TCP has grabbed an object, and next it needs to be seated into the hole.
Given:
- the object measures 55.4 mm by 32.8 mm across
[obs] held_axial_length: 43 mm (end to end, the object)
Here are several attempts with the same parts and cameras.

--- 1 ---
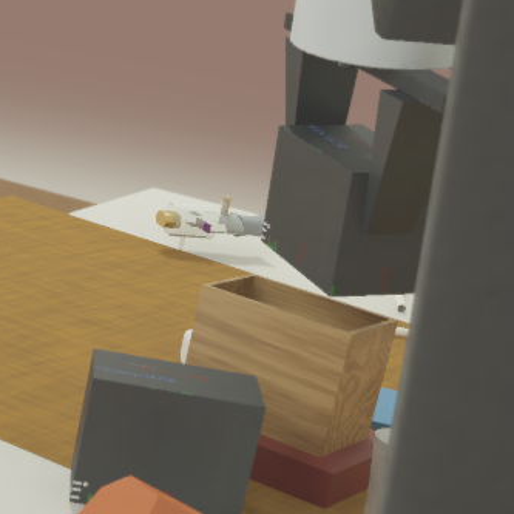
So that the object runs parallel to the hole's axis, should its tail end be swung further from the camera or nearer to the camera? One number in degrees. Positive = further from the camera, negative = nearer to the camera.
7
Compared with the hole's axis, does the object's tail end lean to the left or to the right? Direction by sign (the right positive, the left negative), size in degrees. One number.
-3
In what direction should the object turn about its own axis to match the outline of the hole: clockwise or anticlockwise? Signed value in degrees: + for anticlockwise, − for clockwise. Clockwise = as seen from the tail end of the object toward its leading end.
35
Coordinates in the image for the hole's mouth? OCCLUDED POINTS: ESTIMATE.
(299, 302)
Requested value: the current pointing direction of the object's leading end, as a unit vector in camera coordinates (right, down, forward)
[-0.07, 0.89, 0.46]
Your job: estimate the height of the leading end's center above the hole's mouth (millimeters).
15.7

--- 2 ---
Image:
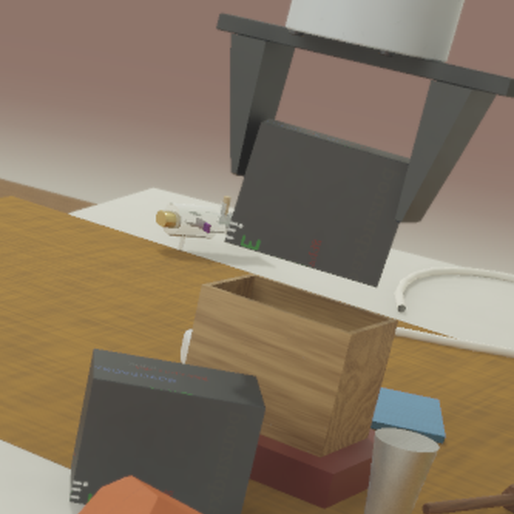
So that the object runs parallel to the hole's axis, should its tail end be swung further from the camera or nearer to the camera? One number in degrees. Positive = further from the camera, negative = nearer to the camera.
-5
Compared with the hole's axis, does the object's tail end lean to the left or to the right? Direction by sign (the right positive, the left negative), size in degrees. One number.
5
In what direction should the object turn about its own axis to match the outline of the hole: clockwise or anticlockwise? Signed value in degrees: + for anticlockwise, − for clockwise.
-23
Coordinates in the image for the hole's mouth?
(299, 302)
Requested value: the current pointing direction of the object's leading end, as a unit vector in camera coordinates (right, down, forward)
[-0.25, 0.92, 0.30]
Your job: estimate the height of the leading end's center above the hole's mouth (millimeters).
14.2

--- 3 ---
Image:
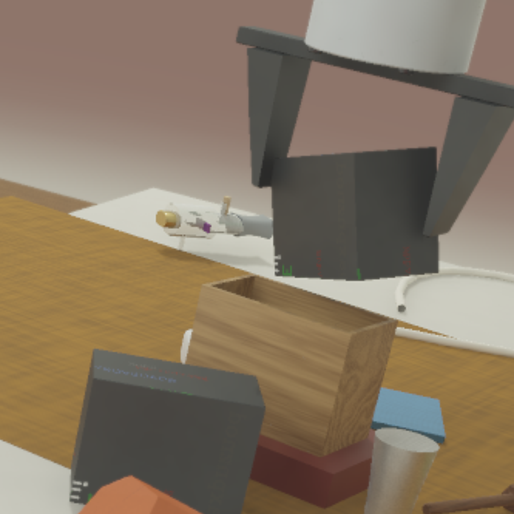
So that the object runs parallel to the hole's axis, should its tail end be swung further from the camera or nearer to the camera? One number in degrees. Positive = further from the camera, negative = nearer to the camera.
-8
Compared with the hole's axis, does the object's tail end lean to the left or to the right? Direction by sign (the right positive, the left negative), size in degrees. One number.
-15
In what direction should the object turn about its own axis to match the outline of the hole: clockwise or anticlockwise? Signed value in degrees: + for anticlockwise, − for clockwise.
32
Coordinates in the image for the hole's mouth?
(299, 302)
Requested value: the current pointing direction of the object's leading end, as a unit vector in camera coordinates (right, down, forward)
[0.07, 0.98, 0.17]
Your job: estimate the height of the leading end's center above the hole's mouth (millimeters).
11.9
